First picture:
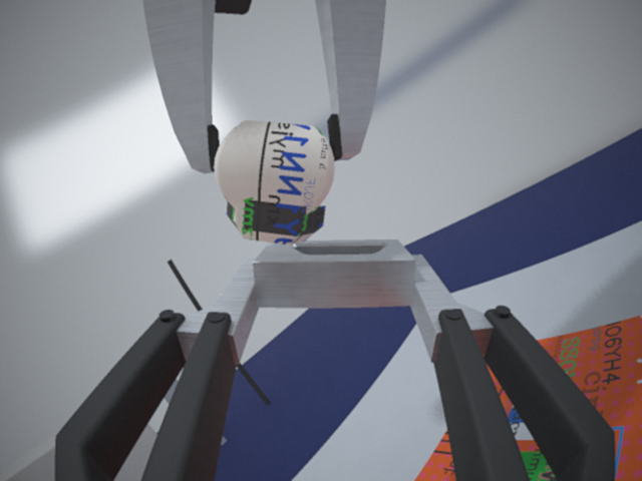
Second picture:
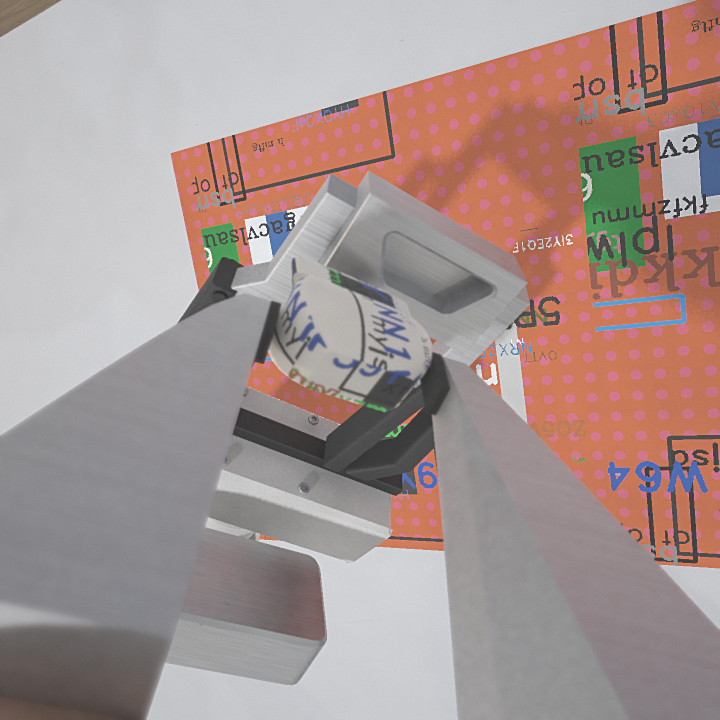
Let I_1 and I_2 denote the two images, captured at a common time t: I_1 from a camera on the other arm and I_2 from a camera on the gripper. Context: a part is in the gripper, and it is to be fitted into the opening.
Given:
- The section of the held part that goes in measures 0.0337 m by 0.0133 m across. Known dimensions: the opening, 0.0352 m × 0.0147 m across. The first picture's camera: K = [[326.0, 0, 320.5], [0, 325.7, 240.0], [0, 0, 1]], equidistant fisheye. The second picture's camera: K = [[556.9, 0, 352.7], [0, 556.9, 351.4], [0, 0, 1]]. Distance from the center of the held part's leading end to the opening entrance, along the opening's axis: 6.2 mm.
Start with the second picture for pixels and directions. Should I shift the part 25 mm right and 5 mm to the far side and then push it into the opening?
Not yet. Tilt the part's rear end 7 degrees left and 4 degrees to the near side, pivoting on its leading end. Then make that move, and guide it straight in.

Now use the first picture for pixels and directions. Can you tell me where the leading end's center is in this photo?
[269, 239]

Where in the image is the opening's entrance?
[339, 248]

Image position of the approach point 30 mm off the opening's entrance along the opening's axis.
[338, 163]

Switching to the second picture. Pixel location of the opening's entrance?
[430, 282]

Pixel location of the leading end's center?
[338, 287]

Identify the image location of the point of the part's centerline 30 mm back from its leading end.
[355, 362]

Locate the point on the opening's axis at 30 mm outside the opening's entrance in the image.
[445, 347]

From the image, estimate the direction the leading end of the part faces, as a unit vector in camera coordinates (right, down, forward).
[-0.15, -0.65, 0.75]

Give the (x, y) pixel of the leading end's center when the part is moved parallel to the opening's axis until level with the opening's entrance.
[338, 276]

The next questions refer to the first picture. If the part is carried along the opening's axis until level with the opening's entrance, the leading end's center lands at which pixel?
[270, 257]
